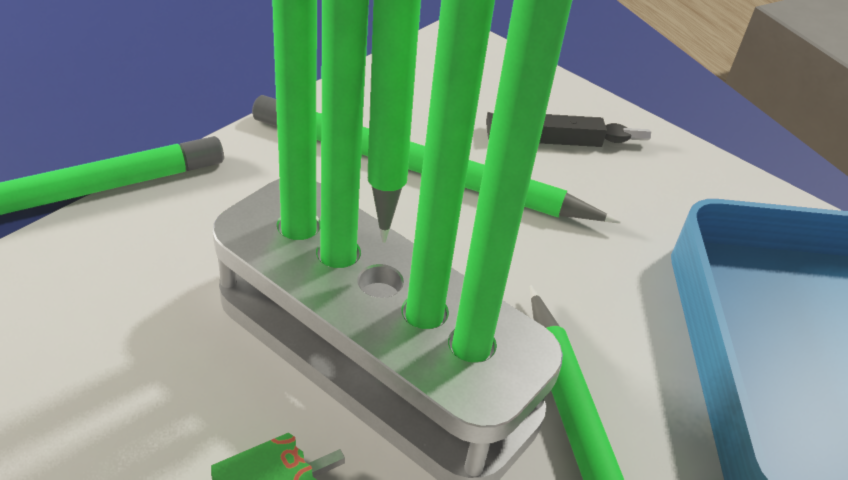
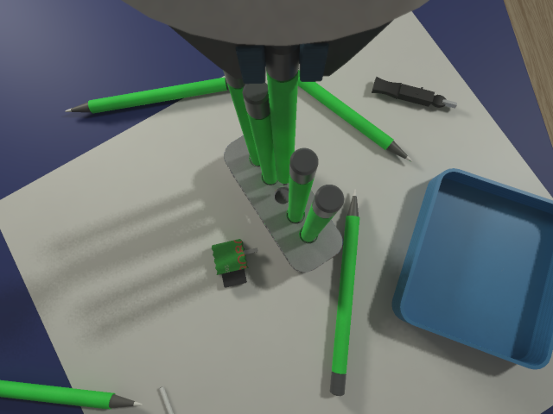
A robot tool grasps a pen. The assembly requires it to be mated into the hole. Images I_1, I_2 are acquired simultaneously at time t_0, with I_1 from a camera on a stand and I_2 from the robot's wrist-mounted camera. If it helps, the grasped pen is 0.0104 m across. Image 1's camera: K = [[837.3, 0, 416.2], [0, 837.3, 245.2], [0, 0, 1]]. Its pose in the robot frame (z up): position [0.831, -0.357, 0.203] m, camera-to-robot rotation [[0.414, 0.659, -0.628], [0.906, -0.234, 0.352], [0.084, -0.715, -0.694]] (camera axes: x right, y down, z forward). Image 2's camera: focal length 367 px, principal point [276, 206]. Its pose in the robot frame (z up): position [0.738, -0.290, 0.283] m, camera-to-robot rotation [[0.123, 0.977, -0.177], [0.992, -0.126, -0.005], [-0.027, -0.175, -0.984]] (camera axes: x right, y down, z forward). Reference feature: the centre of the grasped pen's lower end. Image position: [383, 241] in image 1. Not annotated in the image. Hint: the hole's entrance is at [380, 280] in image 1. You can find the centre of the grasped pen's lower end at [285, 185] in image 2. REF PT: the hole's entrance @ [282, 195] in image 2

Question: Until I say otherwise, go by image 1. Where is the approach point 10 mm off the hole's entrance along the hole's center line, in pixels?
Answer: [382, 255]
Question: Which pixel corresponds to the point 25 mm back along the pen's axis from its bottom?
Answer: [387, 168]
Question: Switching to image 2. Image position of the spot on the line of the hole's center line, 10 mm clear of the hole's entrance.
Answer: [282, 192]
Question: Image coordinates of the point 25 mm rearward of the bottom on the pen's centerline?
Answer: [284, 174]
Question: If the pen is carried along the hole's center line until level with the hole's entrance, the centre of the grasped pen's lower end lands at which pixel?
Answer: [285, 189]
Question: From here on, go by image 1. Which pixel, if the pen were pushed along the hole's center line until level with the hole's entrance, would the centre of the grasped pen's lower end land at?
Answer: [381, 269]
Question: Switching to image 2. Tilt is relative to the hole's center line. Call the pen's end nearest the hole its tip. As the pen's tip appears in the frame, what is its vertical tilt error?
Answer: Tip tilted down
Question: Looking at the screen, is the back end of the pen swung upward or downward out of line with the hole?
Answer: upward
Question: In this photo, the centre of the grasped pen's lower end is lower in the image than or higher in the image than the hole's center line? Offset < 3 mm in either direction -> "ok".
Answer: Higher
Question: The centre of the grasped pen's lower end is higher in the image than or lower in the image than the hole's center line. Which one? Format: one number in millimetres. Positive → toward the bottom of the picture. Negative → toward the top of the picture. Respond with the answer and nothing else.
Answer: -4
